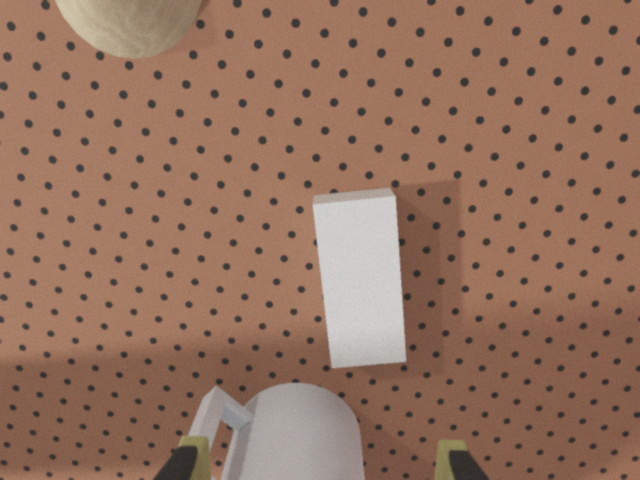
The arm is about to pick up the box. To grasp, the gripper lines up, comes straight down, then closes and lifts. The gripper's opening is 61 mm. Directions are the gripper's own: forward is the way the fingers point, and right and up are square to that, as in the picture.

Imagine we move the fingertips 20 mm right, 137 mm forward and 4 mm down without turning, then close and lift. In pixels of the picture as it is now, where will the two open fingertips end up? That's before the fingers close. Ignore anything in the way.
[305, 284] and [417, 285]

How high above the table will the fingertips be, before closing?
16 mm

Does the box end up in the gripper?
Yes.

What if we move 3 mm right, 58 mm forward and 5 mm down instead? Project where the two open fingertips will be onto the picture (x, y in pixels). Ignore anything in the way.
[252, 362] and [409, 364]

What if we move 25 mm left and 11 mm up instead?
[114, 427] and [343, 430]

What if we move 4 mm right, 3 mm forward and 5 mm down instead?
[228, 468] and [445, 472]

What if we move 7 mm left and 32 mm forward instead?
[212, 390] and [394, 393]

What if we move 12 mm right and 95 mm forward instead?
[284, 311] and [418, 312]

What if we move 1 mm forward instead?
[211, 457] and [434, 461]

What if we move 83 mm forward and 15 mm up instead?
[252, 290] and [396, 292]
